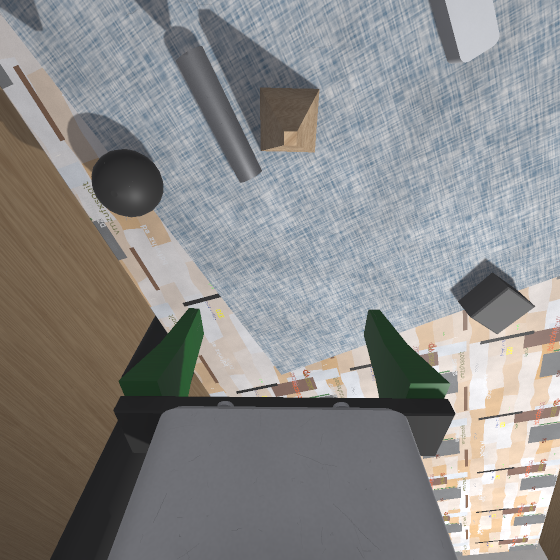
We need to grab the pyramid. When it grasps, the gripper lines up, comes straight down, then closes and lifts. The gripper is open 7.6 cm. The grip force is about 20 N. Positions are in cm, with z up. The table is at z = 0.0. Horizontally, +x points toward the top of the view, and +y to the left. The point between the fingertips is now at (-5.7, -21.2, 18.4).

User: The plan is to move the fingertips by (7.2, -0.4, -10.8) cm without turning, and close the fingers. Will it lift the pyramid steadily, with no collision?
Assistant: Yes.

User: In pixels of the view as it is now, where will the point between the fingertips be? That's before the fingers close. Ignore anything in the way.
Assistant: (292, 121)

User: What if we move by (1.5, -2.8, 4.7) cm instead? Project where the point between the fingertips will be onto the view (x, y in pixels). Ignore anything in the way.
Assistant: (373, 382)

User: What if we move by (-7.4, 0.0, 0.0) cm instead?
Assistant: (282, 418)

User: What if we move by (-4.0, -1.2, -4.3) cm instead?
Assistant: (301, 326)

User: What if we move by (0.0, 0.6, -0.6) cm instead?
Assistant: (270, 313)
